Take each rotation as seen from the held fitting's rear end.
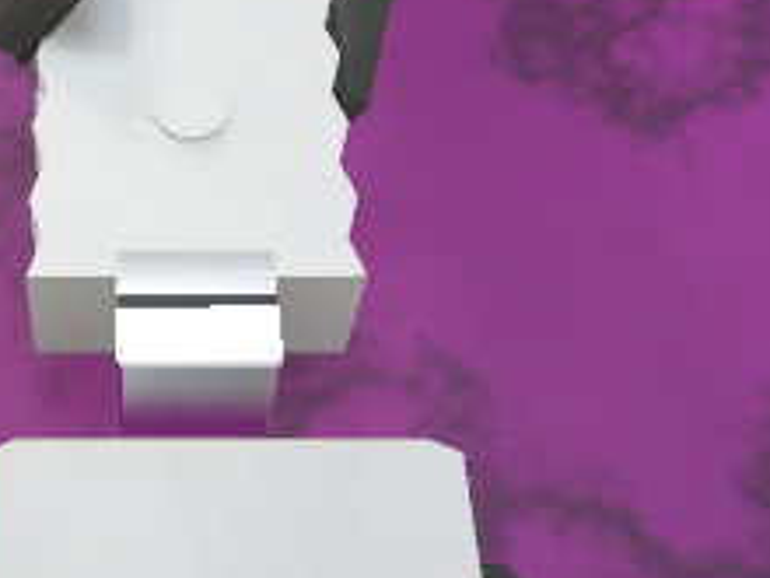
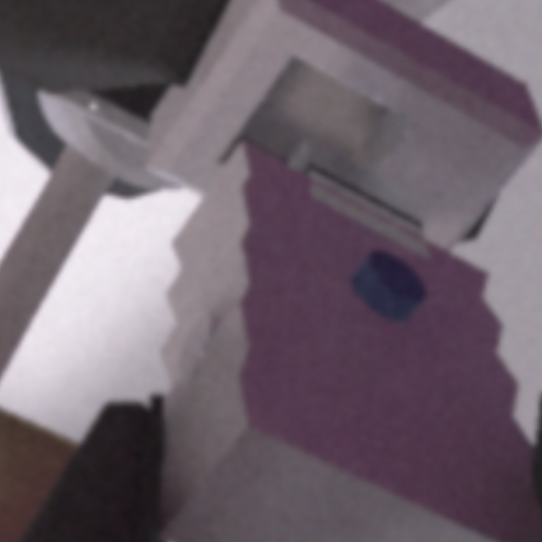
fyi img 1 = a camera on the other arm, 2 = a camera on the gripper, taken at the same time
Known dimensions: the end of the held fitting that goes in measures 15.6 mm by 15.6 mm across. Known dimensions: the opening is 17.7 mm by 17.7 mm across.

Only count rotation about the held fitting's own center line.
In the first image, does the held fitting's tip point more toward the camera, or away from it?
Toward
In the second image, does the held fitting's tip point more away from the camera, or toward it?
Away
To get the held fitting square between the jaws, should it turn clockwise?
No
